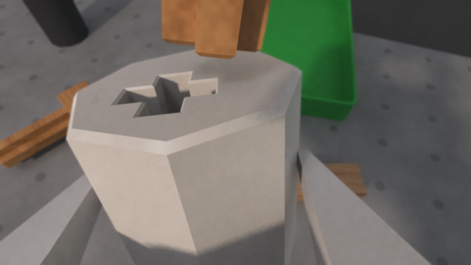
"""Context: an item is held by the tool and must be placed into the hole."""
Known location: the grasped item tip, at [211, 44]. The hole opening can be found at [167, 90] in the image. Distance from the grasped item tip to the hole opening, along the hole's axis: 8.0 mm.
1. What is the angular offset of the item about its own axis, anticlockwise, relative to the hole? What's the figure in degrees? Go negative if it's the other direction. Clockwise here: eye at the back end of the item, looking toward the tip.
5
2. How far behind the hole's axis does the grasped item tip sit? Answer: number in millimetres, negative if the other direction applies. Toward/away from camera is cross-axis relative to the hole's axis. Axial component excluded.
5.1
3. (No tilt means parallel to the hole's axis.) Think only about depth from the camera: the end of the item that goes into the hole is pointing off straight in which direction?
Away from the camera
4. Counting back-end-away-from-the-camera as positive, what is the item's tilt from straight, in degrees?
-3 degrees
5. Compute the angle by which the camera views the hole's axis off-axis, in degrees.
69 degrees
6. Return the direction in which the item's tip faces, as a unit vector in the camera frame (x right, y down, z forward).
[-0.14, 0.83, 0.54]
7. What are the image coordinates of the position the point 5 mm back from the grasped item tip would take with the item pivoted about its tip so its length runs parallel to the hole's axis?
[208, 22]
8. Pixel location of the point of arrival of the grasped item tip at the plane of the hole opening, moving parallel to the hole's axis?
[216, 74]
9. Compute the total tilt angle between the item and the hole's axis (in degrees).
14 degrees
